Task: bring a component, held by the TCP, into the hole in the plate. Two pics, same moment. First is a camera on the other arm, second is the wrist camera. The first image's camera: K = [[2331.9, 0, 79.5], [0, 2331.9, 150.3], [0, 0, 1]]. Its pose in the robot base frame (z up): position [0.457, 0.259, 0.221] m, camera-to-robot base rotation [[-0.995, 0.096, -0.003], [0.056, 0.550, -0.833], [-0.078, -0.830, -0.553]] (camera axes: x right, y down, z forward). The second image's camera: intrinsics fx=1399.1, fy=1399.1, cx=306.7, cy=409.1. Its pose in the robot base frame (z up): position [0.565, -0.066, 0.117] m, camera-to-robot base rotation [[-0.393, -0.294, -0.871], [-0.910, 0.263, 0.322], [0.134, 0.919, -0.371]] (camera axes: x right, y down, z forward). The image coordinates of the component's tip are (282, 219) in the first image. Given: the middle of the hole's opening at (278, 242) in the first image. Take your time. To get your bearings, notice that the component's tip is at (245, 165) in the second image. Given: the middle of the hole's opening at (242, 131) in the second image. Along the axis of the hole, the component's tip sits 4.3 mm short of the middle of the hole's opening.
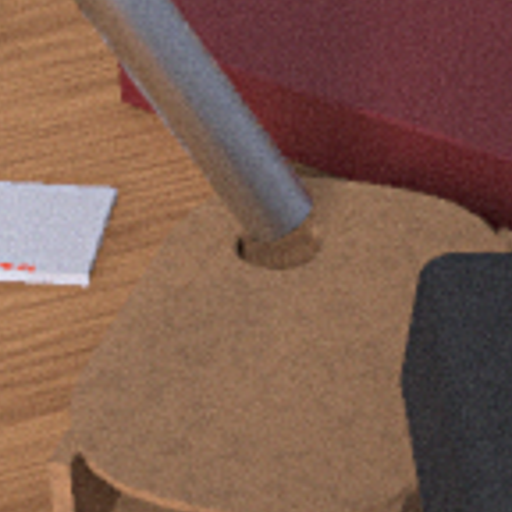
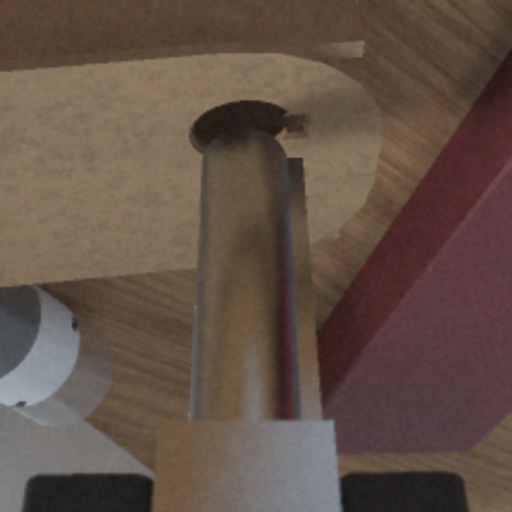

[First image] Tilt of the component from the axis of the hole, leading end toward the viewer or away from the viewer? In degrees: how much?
toward, 5 degrees

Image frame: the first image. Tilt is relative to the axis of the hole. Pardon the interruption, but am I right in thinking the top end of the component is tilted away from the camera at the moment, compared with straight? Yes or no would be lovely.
Yes

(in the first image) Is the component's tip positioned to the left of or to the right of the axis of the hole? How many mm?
right, 1 mm

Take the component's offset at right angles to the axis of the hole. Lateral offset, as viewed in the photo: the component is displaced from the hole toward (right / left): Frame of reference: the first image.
Right
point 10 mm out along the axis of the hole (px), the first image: (275, 185)
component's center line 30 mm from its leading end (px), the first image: (167, 62)
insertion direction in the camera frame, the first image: [0.08, 0.83, 0.55]
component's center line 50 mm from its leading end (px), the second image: (246, 418)
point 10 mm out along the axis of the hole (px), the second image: (251, 202)
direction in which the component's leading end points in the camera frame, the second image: [-0.04, -0.61, 0.79]
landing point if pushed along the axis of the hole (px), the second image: (241, 135)
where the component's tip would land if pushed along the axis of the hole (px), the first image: (283, 244)

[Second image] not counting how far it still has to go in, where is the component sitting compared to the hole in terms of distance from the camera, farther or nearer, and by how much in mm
farther, 1 mm

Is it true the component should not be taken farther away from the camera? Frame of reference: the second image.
Yes

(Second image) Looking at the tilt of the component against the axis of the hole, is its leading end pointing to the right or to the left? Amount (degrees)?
right, 4 degrees

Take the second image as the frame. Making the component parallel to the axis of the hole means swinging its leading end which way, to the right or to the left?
left
